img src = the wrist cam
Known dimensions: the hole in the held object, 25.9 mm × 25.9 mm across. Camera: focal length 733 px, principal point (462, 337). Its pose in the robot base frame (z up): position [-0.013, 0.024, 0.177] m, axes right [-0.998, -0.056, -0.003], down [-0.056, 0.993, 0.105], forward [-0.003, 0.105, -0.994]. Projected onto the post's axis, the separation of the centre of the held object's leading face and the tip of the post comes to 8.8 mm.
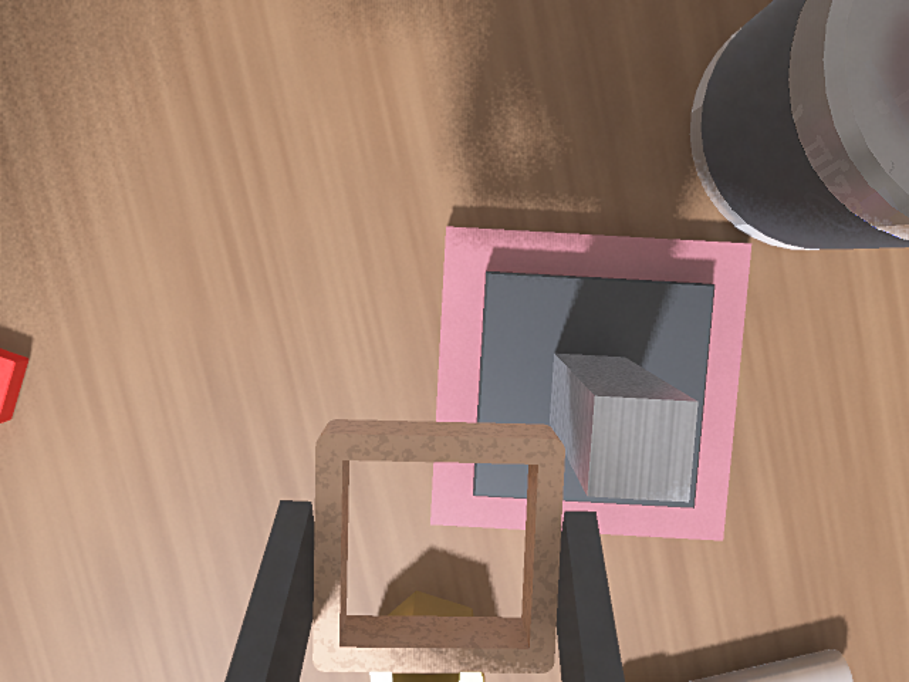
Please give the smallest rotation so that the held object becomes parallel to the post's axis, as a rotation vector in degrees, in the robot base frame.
[0, 3, 0]
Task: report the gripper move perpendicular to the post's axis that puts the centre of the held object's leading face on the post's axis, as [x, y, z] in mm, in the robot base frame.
[-31.2, -11.8, 0.0]
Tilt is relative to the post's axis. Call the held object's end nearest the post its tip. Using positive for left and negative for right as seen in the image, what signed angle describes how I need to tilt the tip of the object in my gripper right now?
-3°
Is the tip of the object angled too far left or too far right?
Too far left
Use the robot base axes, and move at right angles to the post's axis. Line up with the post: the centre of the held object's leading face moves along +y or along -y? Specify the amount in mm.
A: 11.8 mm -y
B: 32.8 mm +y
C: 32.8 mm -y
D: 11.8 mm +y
A
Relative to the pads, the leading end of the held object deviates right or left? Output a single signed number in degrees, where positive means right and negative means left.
-3
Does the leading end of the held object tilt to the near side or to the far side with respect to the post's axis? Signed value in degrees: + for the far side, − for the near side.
-1
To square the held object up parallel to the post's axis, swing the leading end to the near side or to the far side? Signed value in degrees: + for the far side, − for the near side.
1
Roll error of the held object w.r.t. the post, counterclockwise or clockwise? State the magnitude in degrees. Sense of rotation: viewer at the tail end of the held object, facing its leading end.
Counterclockwise, 1°
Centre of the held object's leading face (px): (437, 531)
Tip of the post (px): (642, 449)
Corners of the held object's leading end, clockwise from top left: (325, 418), (554, 424), (543, 639), (322, 637)
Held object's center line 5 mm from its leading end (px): (437, 545)
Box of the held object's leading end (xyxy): [322, 418, 554, 639]
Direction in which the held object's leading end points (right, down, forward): [-0.05, -0.11, 0.99]
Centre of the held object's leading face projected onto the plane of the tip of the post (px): (439, 511)
